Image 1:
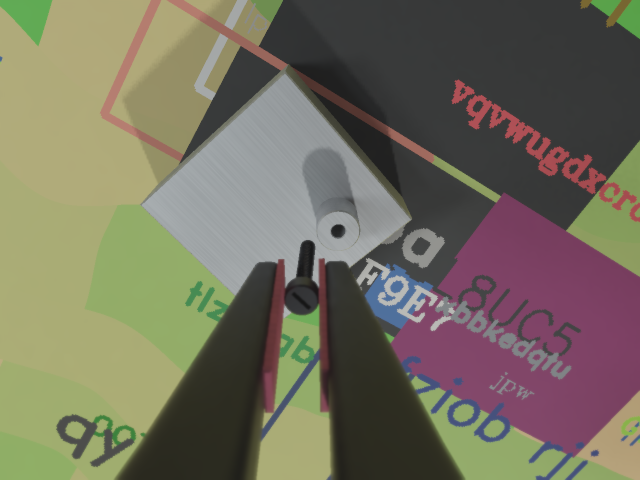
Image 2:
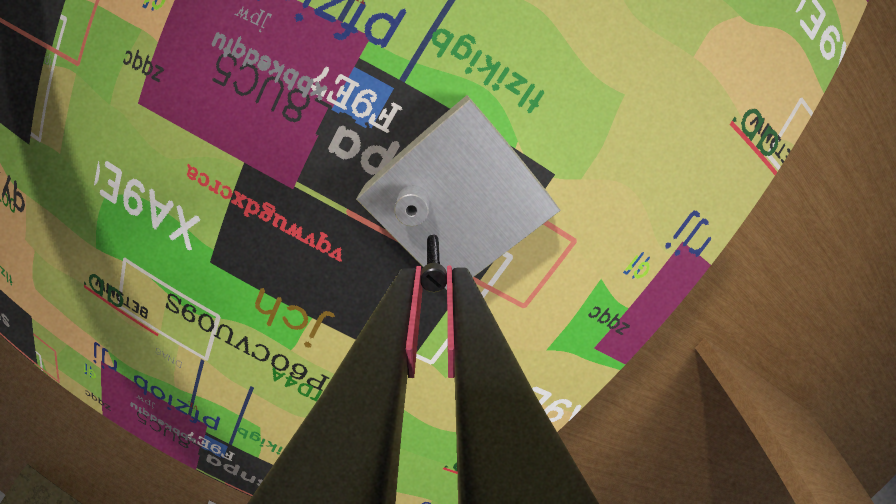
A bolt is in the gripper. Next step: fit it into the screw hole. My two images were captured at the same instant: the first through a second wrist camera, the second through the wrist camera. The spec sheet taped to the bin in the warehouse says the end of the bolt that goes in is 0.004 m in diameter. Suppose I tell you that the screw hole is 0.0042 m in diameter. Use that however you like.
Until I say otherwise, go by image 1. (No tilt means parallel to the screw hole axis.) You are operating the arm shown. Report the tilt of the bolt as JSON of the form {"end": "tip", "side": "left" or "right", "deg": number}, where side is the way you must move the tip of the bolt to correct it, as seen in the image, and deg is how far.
{"end": "tip", "side": "left", "deg": 2}
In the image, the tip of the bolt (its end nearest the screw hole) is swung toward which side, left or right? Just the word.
right
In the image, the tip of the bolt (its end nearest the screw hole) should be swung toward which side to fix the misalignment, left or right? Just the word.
left
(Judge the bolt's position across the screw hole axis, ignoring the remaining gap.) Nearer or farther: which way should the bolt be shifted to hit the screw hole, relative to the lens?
Farther
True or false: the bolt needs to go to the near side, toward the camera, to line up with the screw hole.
False
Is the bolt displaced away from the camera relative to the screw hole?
No
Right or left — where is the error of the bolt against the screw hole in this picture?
Left
